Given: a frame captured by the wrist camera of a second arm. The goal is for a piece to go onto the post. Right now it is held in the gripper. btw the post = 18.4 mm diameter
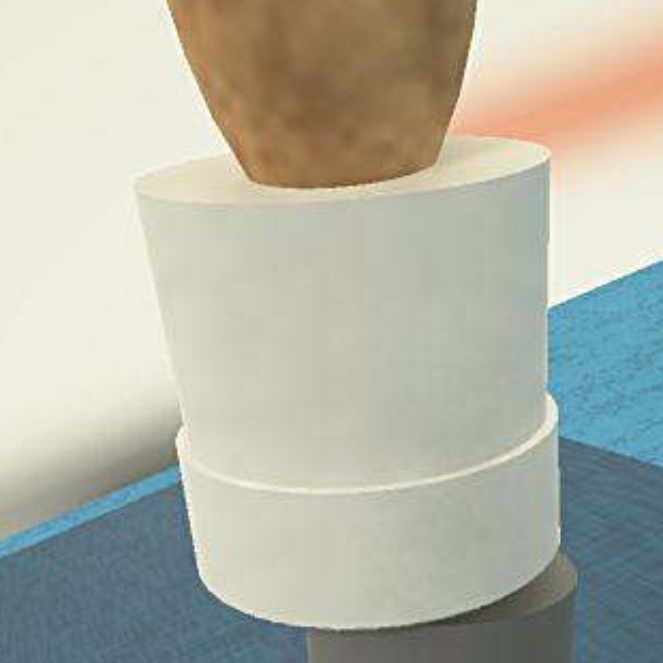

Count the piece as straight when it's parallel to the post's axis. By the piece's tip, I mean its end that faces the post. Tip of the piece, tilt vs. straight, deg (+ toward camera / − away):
-5°
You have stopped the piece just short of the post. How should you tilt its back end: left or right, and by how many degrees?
Right, 4°
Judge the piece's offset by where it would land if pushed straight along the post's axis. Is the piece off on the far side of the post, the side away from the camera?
Yes
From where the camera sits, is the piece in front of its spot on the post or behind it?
behind
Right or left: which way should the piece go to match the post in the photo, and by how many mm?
Right, 4 mm
